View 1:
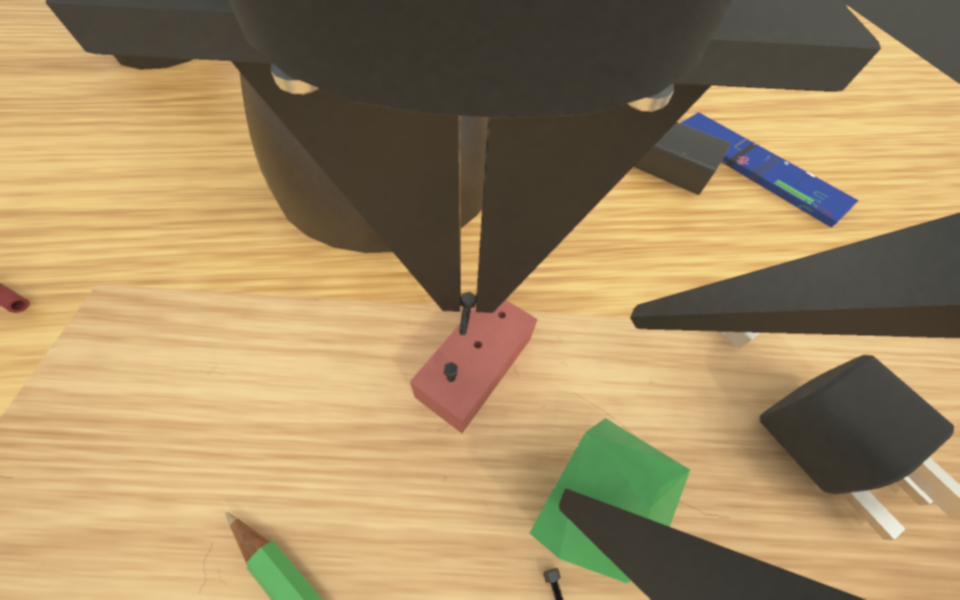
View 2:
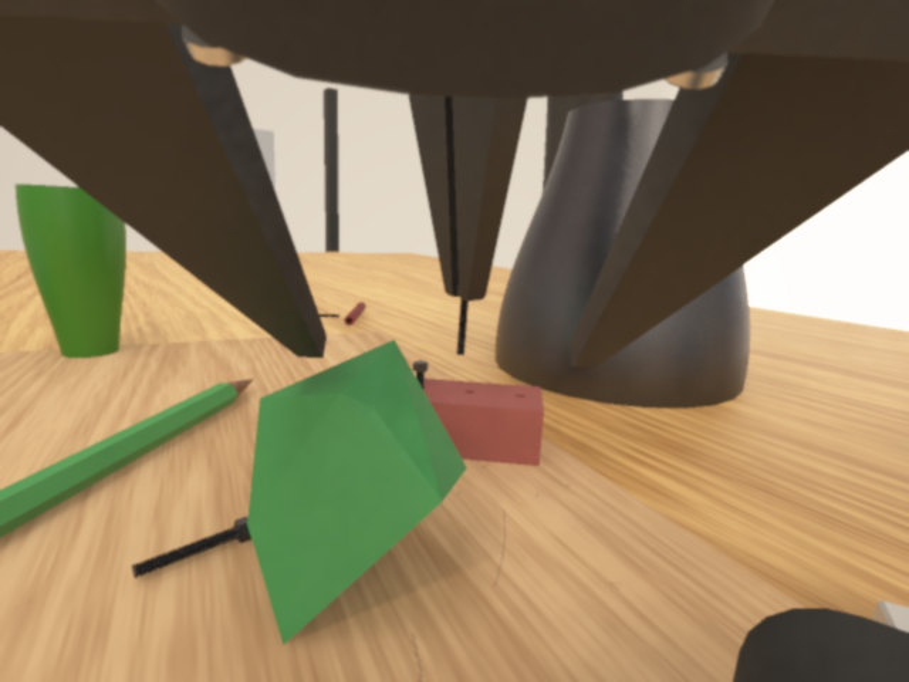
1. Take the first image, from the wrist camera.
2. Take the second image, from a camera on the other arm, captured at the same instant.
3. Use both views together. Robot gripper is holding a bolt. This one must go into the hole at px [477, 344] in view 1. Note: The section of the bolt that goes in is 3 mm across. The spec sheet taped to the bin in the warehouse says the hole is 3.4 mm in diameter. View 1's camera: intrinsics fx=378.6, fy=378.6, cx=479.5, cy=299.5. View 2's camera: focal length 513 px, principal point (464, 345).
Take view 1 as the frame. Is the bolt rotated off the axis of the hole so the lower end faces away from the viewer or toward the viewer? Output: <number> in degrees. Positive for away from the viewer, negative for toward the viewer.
0.5
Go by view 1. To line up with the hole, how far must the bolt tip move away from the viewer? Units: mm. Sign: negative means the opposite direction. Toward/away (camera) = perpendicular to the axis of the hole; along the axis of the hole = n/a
1.0
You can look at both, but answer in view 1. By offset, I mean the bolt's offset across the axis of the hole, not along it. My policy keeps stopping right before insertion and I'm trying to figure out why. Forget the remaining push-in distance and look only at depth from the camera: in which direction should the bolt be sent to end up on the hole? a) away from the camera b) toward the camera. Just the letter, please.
a
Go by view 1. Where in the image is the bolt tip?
(462, 332)
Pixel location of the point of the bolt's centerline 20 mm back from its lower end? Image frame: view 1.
(467, 303)
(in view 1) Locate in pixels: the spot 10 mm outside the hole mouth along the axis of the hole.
(479, 332)
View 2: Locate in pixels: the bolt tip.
(460, 354)
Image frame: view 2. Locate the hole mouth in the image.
(469, 391)
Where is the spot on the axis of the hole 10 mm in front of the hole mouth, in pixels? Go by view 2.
(471, 362)
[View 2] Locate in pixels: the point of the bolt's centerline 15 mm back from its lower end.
(463, 310)
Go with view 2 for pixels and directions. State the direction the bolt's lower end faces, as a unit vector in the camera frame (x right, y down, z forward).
[-0.08, 0.95, 0.30]
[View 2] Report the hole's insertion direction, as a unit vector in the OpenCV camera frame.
[-0.05, 0.97, 0.24]
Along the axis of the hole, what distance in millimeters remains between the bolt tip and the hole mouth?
11.5 mm
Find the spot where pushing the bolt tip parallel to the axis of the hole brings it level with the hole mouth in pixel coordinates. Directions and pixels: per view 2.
(458, 386)
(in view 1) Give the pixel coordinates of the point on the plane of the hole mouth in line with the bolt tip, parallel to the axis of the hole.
(462, 346)
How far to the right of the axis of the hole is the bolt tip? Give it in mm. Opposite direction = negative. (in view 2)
-3.7
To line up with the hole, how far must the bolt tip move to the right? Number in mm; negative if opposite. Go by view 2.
3.7
